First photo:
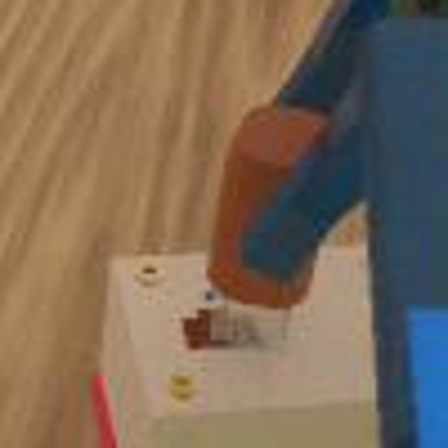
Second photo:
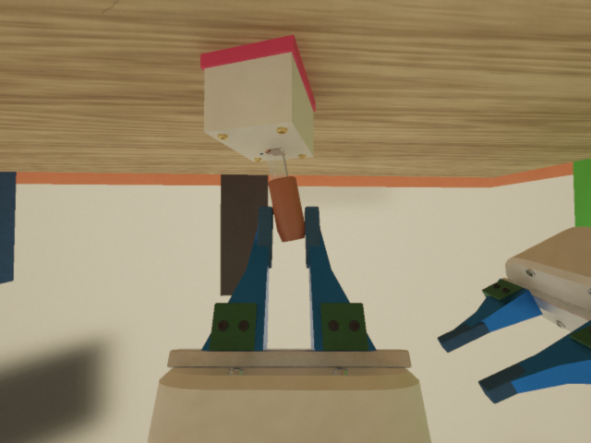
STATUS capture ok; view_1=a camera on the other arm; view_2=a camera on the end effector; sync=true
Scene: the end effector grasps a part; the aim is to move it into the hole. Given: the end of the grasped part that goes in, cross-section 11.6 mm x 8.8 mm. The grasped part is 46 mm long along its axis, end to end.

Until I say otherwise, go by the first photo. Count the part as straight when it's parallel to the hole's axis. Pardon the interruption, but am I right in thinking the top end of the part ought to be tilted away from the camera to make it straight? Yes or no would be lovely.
Yes
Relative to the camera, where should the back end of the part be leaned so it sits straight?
Away from the camera
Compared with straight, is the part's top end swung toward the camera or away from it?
The top end is swung toward the camera.
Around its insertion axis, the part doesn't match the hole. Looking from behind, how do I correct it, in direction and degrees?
Counter-clockwise by 18°
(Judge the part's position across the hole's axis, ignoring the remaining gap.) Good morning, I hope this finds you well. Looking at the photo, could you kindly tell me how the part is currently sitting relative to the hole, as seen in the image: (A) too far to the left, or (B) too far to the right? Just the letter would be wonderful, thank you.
B
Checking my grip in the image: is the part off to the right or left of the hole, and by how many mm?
Right, 4.3 mm
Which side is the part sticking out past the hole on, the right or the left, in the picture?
right
